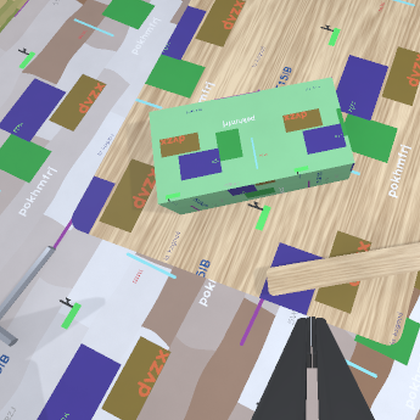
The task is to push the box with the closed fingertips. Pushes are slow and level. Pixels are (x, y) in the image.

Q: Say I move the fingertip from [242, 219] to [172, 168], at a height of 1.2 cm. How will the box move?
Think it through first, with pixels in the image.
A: In the image, it goes mostly left.
The center of mass is at [254, 147]. Projected to the push's height, it's at [256, 152].
The push's line passes below the center of mass.
Pushing left, below the center of mass, turns it clockwise.
Answer: It slides, and turns clockwise by about 20° (seen from above).
